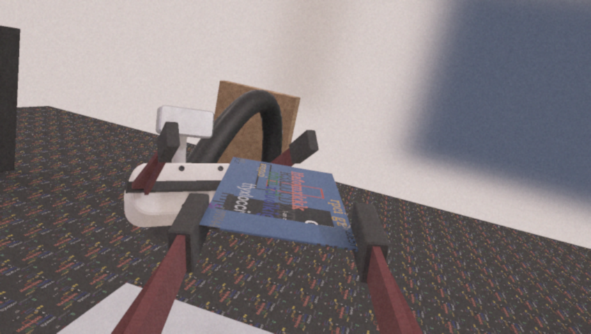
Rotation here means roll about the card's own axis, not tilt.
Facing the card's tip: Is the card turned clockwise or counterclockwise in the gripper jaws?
Counterclockwise
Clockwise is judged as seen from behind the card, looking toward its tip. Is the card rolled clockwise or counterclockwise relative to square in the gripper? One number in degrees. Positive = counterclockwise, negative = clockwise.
-6
